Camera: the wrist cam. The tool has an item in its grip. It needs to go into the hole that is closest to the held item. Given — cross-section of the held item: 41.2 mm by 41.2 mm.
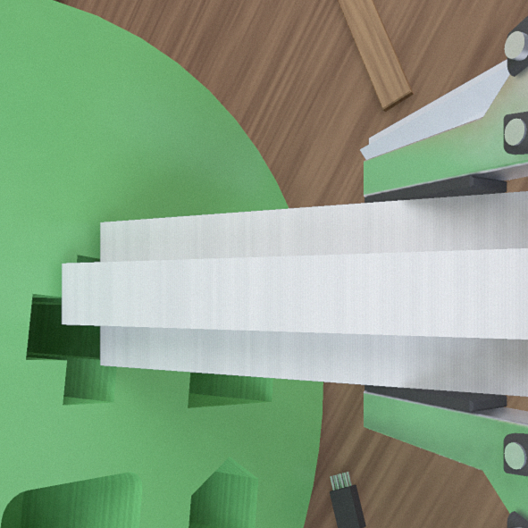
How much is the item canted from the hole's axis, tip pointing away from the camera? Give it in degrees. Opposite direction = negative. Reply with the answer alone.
1
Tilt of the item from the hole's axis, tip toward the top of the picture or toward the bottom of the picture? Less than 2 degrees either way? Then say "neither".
neither
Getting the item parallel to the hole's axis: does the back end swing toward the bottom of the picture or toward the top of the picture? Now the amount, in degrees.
Down, 1 degree
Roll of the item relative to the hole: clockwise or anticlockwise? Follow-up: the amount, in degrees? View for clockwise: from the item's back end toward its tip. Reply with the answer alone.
Anticlockwise, 6 degrees
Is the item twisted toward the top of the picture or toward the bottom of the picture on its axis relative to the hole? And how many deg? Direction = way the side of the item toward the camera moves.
Down, 6 degrees
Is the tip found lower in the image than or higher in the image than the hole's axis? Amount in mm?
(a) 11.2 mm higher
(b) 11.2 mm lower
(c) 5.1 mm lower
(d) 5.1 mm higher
a
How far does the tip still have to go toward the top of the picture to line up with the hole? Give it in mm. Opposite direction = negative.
-11.2
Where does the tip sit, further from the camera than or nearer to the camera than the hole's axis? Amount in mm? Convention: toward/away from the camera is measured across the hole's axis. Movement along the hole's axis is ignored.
Further, 7.0 mm
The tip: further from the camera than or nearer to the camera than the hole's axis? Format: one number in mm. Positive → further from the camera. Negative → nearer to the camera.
7.0
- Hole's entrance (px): (96, 330)
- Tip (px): (120, 293)
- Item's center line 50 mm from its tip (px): (254, 293)
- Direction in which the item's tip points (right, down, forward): [-0.89, 0.00, 0.46]
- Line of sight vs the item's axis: 41 degrees
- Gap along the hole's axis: 1.5 mm
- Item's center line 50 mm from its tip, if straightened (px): (255, 295)
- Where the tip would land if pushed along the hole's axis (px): (117, 293)
